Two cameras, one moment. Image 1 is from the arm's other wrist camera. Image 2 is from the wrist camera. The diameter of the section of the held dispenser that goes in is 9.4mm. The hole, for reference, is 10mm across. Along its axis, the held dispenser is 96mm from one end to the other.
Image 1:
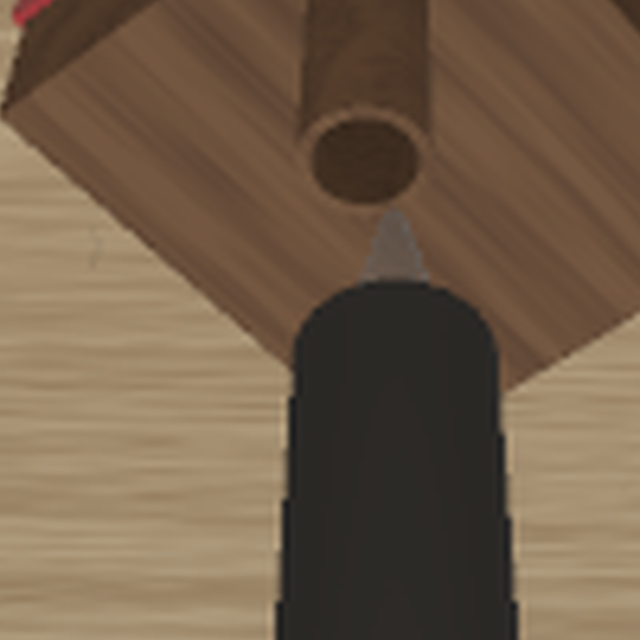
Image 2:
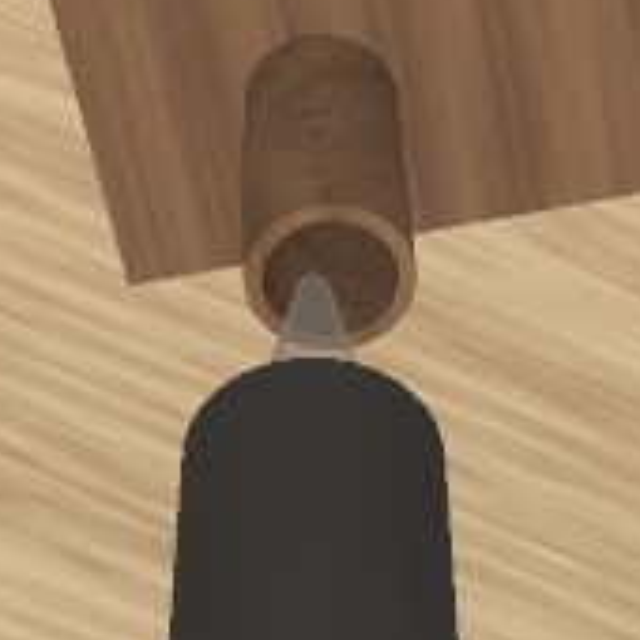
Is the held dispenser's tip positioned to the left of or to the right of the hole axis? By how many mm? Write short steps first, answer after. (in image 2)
Leading end at [313, 283], hole at [330, 279]
Gap along the axis ≈ 5.3 mm
Pushed straight in, it lands at [311, 242]
Its miss has a component of 17.0 px to the left
Scale that way ≈ 13.88 px/mm
Offset = 17.0 / 13.88 = 1.2 mm
=> left, 1.2 mm
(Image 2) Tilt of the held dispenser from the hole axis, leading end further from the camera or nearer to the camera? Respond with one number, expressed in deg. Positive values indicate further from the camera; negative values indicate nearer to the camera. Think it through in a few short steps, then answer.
If it were straight, the held dispenser would be seen about 34° from end-on
It's seen about 36° from end-on
Its tail end leans 36 - 34 = 2° further from the camera, so its leading end points nearer to the camera
=> -2
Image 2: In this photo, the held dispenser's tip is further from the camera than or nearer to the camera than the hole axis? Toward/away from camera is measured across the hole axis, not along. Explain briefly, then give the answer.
Image 2: leading end at [313, 283], hole at [330, 279]
Image 1: leading end at [394, 217], hole at [364, 162]
Let g be the gap along the axis, d the offset away from image 2's camera, and s the offset to the right in image 2
s ≈ -1.2 mm
In image 2 it looks 0.3 mm out along the axis: 0.55 g + 0.83 d + 0.01 s = 0.3
In image 1 it looks 4.8 mm out along the axis: 0.61 g - 0.67 d + 0.42 s = 4.8
Solving: g = 5.3 mm, d = -3.1 mm
=> nearer
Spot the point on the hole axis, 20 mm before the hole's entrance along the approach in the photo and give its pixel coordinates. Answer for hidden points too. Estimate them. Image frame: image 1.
[361, 312]
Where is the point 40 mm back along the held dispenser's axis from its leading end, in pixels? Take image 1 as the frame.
[396, 556]
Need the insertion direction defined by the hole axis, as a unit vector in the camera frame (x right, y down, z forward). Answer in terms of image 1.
[0.00, -0.52, 0.86]
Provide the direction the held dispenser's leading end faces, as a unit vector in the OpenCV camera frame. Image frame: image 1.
[0.00, -0.48, 0.88]
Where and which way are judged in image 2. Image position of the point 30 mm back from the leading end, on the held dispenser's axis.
[313, 583]
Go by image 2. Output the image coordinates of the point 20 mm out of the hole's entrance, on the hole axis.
[340, 450]
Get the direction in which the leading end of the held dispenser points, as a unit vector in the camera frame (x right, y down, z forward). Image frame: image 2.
[0.00, -0.48, 0.88]
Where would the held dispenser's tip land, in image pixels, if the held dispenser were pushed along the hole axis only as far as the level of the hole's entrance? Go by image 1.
[394, 180]
